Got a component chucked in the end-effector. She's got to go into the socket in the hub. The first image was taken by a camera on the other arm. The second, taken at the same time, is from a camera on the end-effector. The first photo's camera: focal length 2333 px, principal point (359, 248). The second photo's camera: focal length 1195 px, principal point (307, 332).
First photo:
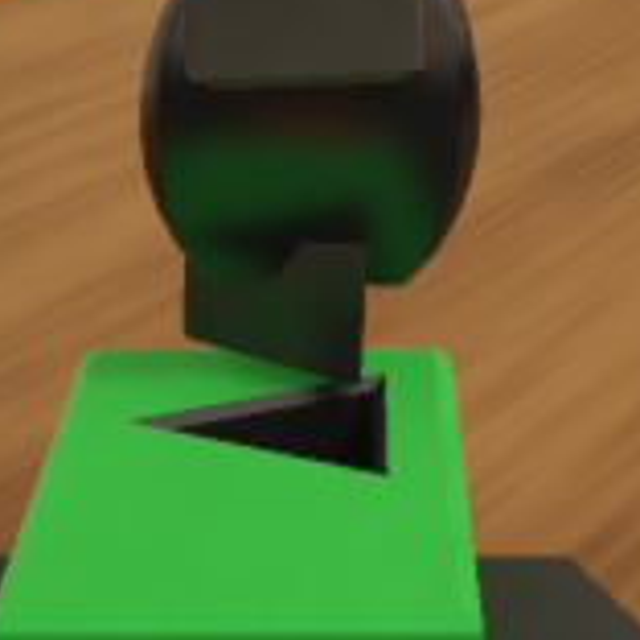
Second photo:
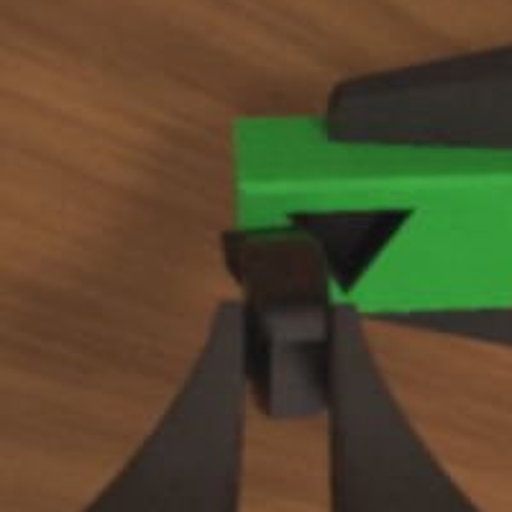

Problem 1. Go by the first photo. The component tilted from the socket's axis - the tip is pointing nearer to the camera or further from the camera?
further
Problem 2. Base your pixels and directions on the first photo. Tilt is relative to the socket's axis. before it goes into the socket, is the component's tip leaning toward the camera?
no
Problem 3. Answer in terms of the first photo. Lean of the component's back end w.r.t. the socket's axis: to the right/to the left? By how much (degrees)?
right, 3 deg
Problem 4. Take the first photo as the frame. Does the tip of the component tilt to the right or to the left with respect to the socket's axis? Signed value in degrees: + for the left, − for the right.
3
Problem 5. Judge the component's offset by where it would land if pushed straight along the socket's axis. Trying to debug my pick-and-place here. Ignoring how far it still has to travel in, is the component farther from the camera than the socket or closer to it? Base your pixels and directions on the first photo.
Farther
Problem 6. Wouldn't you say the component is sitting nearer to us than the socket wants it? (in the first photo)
No
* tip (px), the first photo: (301, 344)
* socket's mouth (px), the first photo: (298, 421)
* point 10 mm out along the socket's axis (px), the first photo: (297, 256)
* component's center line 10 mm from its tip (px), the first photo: (307, 194)
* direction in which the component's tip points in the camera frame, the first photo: [-0.05, 0.94, 0.35]
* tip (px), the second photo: (268, 248)
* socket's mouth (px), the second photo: (348, 240)
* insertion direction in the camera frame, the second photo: [-0.07, -0.69, 0.72]
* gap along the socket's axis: 1.1 mm
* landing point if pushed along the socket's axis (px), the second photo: (267, 243)
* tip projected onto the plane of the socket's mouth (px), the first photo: (301, 361)
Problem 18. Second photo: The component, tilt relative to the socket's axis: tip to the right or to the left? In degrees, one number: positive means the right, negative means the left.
-5
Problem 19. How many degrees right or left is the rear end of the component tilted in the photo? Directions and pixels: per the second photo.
5° right.
